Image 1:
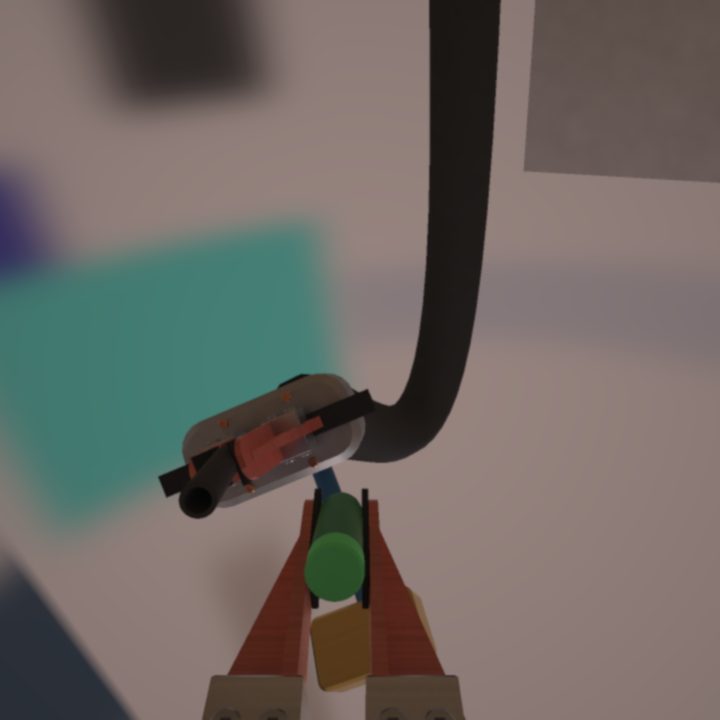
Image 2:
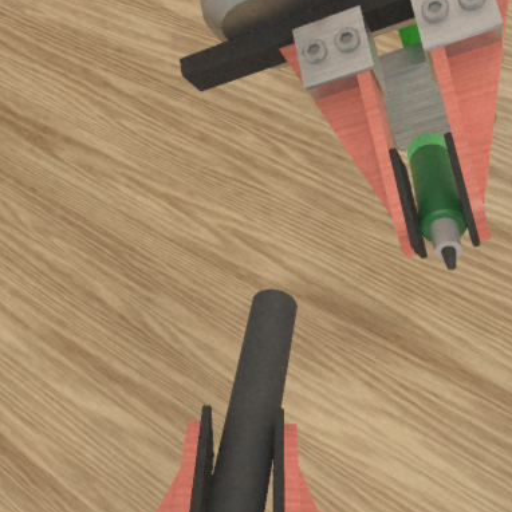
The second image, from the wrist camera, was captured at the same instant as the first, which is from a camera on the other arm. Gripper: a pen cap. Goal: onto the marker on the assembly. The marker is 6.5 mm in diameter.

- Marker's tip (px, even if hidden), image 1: [342, 497]
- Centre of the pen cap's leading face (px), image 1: [198, 500]
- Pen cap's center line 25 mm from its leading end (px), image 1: [216, 475]
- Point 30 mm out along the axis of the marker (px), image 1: [345, 471]
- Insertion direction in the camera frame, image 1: [0.00, 0.02, -1.00]
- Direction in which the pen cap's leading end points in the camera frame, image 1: [0.10, 0.05, -0.99]
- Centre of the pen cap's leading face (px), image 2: [274, 303]
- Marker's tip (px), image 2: [451, 267]
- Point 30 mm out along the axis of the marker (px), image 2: [475, 381]
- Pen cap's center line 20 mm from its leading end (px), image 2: [261, 375]
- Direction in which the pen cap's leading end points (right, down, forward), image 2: [0.18, -0.69, 0.70]
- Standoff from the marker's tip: 0.7 mm
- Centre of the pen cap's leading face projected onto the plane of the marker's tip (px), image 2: [275, 301]
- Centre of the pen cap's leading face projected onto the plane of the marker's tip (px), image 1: [197, 501]
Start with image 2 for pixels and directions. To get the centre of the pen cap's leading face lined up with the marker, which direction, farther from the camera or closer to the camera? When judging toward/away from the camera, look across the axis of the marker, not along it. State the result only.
Closer
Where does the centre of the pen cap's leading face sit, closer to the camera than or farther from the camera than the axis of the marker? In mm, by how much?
9.5 mm farther
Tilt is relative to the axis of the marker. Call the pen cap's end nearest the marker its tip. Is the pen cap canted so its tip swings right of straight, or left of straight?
Right
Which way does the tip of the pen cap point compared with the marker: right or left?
Right
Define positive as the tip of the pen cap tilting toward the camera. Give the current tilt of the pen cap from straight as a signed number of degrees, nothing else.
3
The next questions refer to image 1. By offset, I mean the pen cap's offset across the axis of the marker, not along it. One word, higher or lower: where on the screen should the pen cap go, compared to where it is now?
higher
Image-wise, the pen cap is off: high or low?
Low
